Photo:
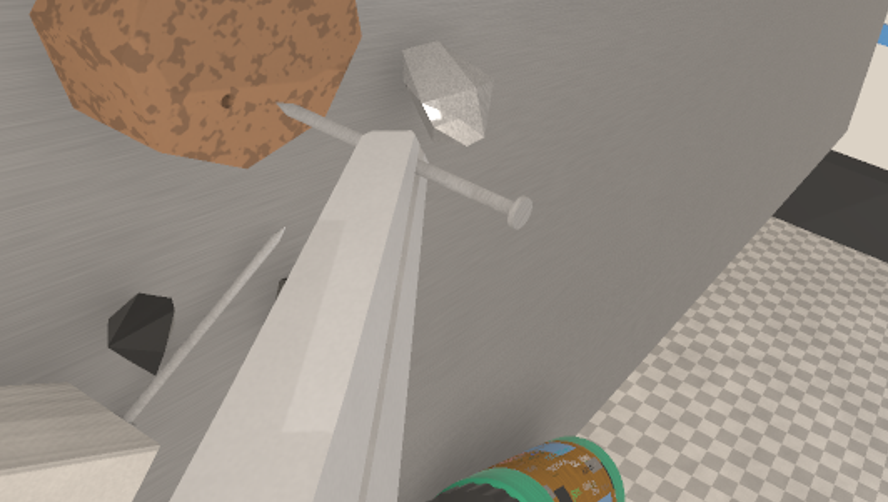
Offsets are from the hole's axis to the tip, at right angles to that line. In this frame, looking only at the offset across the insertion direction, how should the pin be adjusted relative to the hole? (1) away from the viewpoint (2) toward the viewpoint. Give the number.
1

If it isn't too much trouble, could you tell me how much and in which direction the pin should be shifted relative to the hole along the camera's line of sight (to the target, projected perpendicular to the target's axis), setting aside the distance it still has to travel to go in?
1.4 mm away from the camera

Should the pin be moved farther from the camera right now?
Yes

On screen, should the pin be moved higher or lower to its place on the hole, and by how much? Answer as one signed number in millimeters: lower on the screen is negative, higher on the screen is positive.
-3.3 mm
